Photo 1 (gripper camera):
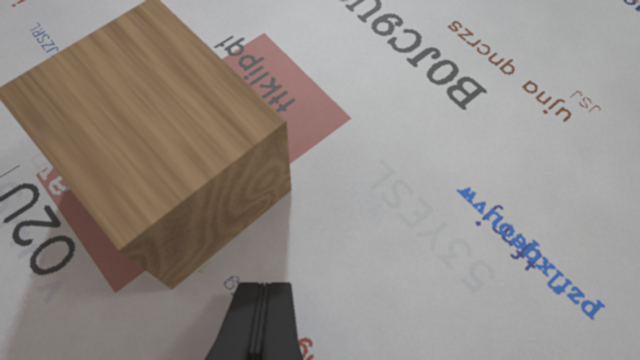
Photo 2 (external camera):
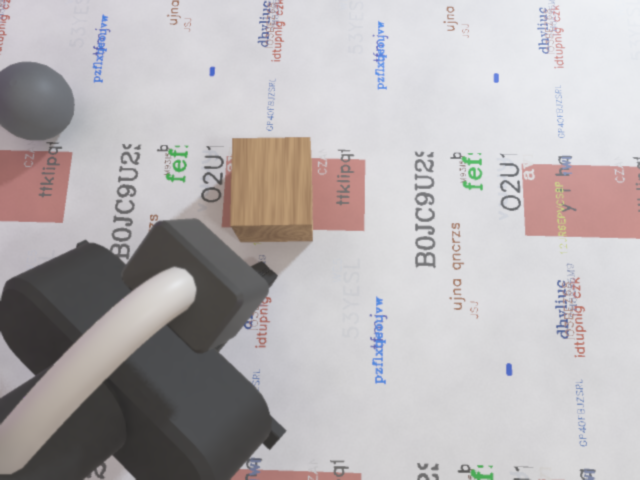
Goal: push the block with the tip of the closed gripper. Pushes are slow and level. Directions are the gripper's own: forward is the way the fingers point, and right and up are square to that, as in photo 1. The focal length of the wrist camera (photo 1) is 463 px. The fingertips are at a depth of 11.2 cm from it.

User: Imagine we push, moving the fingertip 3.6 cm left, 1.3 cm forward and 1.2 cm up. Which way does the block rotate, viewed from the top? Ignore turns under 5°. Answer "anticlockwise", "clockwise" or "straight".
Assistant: clockwise

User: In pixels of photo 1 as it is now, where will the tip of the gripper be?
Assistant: (125, 229)

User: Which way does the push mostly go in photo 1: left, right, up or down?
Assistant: left

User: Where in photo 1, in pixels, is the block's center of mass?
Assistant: (163, 147)

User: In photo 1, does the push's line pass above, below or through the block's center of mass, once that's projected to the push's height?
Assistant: Below it
